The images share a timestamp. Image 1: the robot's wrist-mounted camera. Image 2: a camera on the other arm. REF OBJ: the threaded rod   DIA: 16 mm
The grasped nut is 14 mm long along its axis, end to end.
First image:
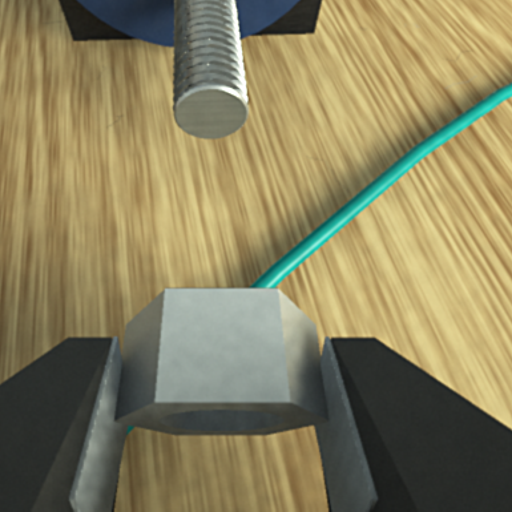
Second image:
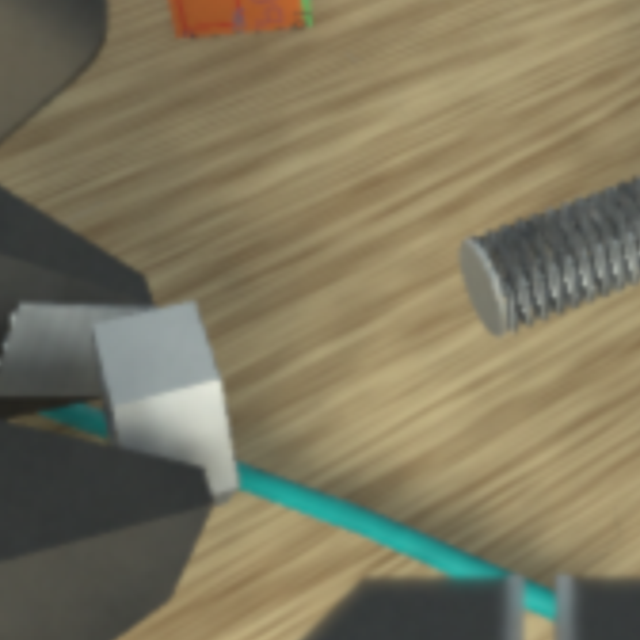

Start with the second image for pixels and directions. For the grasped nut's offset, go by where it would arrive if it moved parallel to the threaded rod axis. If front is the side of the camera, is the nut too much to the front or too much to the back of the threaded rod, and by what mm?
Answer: Too much to the back, 2.4 mm.
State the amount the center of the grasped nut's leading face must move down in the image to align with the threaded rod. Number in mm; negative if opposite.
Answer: -1.8
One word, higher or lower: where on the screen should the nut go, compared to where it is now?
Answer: higher
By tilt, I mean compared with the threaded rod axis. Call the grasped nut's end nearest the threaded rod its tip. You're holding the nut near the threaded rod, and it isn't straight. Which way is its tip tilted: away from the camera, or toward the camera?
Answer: away
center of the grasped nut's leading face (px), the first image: (221, 322)
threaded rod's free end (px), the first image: (211, 116)
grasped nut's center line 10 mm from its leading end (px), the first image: (221, 392)
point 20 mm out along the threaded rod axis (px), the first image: (215, 199)
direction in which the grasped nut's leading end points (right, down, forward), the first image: [0.00, -0.79, 0.62]
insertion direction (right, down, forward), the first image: [-0.05, -0.85, 0.53]
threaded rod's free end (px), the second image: (479, 288)
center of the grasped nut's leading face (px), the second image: (212, 403)
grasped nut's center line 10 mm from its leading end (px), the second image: (139, 422)
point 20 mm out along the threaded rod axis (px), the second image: (352, 336)
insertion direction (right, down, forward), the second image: [0.89, -0.29, 0.34]
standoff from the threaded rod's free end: 40.8 mm
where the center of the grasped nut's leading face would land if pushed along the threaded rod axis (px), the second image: (479, 302)
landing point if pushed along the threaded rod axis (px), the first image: (210, 126)
